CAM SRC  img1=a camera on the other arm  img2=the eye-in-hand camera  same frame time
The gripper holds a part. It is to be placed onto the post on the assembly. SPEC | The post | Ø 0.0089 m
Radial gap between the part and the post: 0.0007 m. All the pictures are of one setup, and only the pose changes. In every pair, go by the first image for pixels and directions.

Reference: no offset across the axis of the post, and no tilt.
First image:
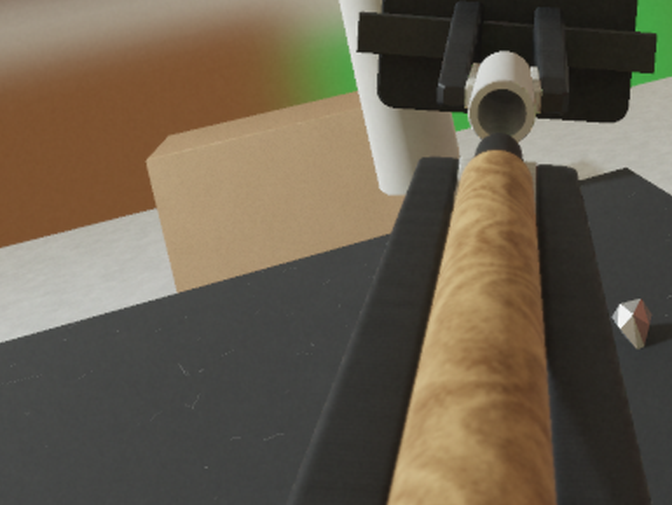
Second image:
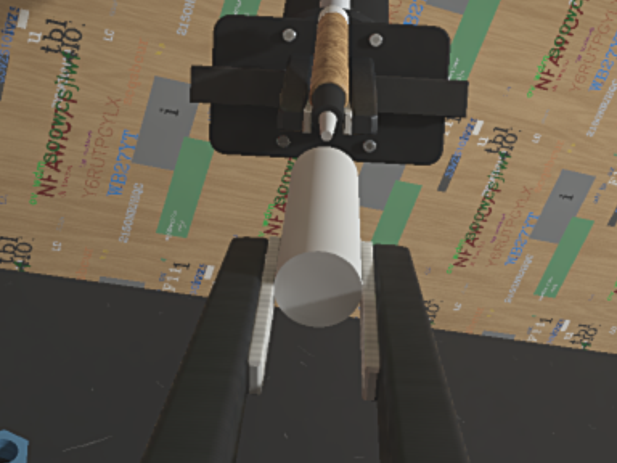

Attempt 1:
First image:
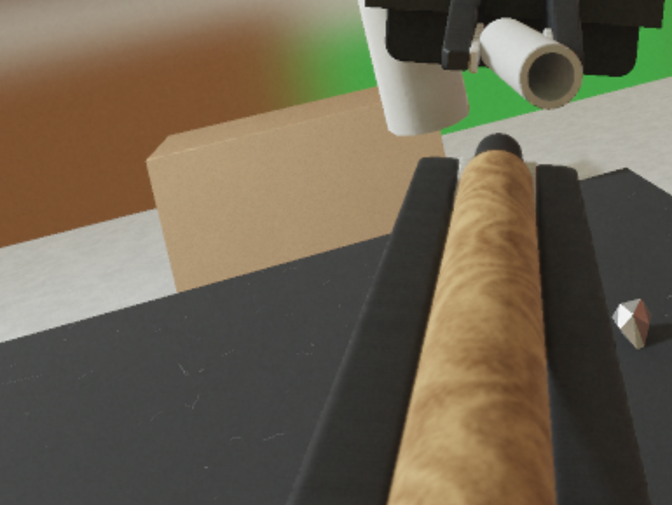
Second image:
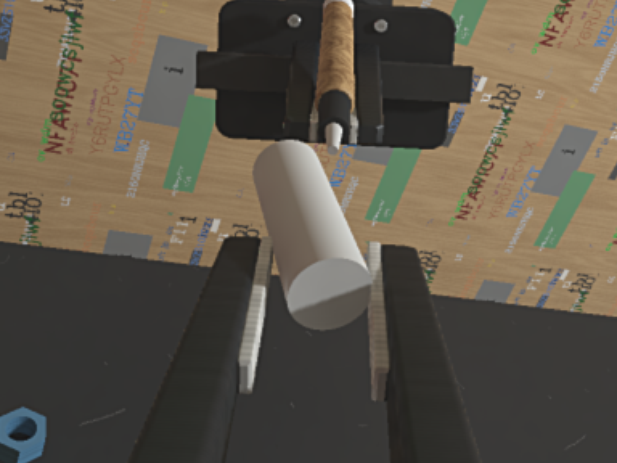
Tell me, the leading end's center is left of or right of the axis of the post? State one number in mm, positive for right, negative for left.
+10.3

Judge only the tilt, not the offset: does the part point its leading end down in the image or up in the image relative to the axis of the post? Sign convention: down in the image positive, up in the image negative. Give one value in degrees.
+1.7

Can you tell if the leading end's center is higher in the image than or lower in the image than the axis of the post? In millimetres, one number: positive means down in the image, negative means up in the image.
-7.3

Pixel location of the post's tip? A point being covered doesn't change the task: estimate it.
(499, 140)
